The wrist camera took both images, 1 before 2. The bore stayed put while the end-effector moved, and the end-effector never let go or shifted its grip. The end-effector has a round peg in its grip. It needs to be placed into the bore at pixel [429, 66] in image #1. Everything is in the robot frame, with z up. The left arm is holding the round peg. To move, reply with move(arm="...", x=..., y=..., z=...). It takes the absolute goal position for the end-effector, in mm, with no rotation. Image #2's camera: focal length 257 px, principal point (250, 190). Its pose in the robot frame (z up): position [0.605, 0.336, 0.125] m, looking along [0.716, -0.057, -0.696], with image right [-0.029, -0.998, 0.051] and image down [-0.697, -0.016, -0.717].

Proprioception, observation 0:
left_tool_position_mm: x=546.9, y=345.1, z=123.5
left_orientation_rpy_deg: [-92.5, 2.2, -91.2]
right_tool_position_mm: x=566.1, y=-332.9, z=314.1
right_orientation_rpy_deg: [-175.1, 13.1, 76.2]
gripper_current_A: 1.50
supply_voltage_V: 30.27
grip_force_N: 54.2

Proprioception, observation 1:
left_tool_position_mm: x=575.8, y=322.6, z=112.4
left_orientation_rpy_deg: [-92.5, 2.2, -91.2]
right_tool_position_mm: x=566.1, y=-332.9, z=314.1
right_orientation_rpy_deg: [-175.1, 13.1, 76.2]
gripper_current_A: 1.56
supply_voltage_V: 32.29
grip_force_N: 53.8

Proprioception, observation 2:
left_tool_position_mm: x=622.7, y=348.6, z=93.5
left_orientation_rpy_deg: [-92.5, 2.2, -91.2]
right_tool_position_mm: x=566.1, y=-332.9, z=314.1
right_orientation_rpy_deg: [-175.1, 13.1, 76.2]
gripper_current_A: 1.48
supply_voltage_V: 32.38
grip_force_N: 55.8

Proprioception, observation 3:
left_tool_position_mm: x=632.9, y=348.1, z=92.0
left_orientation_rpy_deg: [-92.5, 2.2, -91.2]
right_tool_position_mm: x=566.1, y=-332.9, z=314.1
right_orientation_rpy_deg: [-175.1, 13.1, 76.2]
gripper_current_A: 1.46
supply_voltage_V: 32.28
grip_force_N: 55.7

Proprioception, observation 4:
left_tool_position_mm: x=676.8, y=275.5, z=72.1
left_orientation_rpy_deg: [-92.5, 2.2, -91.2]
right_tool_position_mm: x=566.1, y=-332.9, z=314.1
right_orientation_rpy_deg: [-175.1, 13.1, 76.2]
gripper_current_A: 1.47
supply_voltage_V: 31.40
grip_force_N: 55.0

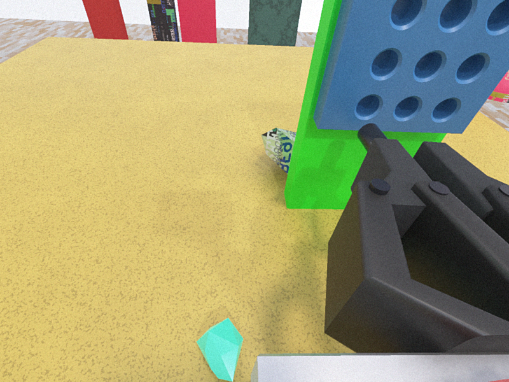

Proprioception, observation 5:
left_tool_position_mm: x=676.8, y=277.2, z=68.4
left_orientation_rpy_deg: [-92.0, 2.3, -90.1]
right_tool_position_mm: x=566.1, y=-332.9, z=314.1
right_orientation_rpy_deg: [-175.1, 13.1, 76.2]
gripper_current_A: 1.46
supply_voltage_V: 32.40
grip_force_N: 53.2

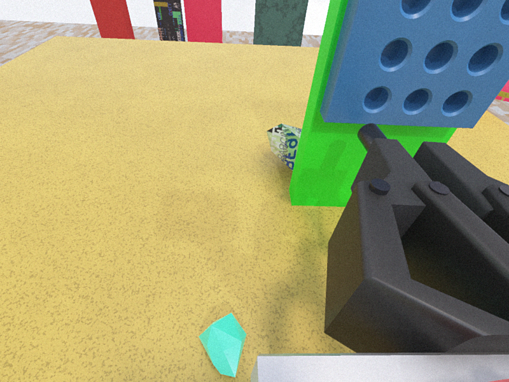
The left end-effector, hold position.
move(arm="left", x=676.8, y=277.2, z=68.4)
